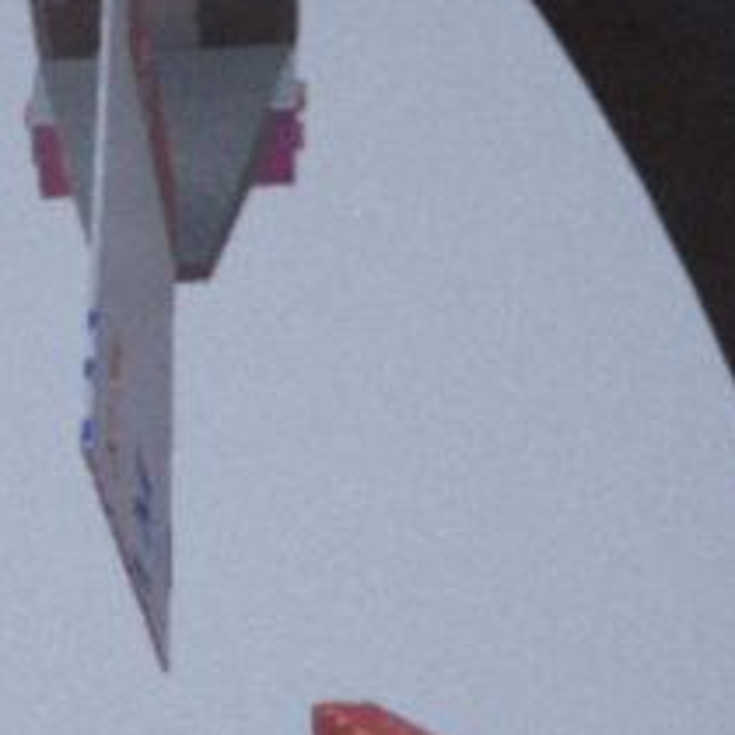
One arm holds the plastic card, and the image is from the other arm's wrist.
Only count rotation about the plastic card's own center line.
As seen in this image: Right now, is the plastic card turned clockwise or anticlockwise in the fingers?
Anticlockwise

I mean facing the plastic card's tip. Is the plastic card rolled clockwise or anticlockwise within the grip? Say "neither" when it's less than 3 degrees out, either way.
Anticlockwise

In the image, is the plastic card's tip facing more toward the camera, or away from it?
Toward

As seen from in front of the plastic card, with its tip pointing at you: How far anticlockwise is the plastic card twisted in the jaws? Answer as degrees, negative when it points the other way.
5

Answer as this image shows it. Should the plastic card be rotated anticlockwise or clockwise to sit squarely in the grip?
Clockwise
